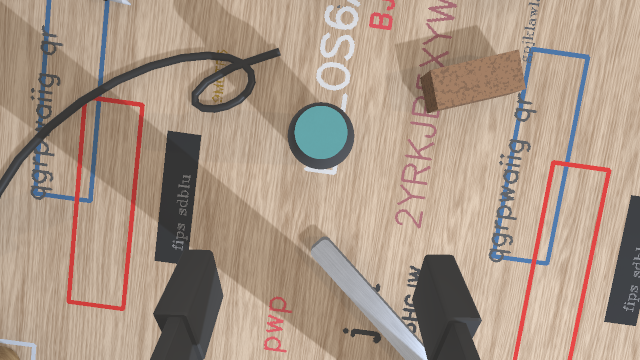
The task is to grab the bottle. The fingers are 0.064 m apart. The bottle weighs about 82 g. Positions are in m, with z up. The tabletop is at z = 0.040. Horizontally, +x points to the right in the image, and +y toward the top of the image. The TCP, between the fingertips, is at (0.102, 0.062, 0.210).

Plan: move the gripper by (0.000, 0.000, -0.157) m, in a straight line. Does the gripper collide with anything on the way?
No

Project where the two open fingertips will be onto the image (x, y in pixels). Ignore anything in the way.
(280, 202) and (358, 204)

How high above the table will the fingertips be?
0.012 m

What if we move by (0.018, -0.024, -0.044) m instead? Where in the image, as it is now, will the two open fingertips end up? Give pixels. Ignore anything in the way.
(288, 289) and (426, 292)
